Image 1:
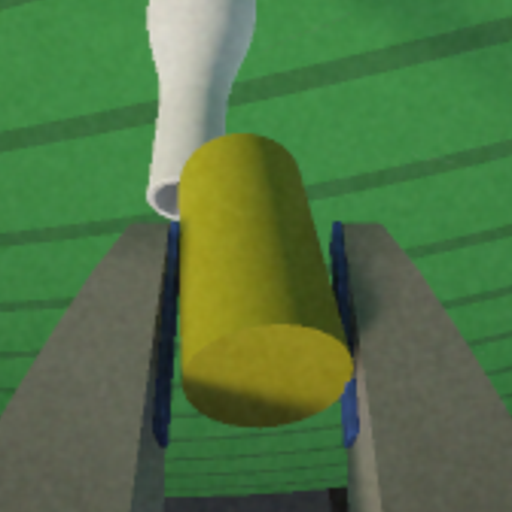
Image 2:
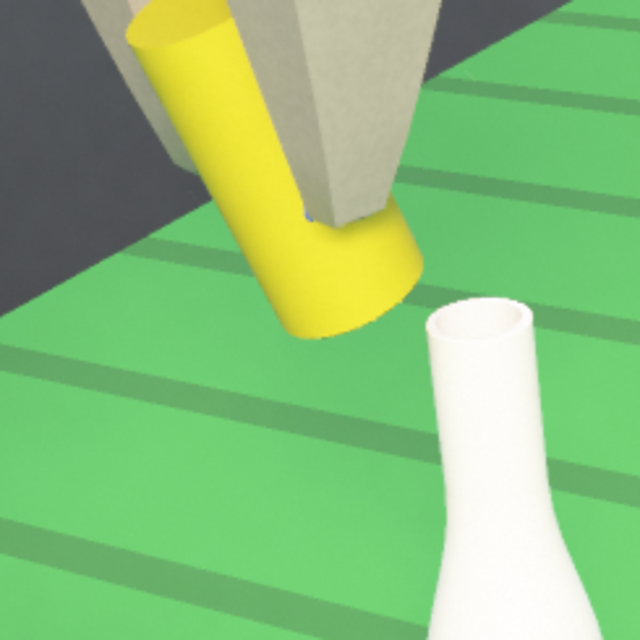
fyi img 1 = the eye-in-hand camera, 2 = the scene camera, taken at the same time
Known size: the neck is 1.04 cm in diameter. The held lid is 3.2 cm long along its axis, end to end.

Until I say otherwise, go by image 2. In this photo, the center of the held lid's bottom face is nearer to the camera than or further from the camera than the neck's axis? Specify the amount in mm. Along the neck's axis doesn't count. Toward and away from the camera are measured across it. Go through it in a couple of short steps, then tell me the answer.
Image 2: leading end at (353, 292), neck at (478, 318)
Image 1: leading end at (240, 183), neck at (184, 200)
Let g be the gap along the axis, d the offset away from image 2's camera, and s the offset to the right in image 2
s ≈ -11.7 mm
In image 2 it looks 3.7 mm out along the axis: 0.92 g + 0.39 d + 0.01 s = 3.7
In image 1 it looks 6.6 mm across the axis (right is positive): 0.88 d - 0.47 s = 6.6
Solving: g = 3.6 mm, d = 1.3 mm
=> further, 1.3 mm

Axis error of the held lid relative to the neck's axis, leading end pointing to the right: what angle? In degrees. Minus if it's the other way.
+18

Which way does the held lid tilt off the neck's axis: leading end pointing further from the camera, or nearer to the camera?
further

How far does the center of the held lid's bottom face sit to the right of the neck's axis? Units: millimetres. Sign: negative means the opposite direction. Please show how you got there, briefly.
Leading end at (353, 292), neck at (478, 318)
Gap along the axis ≈ 3.6 mm
Pushed straight on, it lands at (357, 327)
Its miss has a component of 121.0 px to the left
Scale that way ≈ 10.36 px/mm
Offset = 121.0 / 10.36 = 11.7 mm
=> -11.7
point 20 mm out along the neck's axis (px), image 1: (174, 331)
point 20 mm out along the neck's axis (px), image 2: (457, 117)
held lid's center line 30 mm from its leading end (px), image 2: (210, 16)
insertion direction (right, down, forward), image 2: [0.08, 0.84, 0.54]
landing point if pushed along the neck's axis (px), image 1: (240, 161)
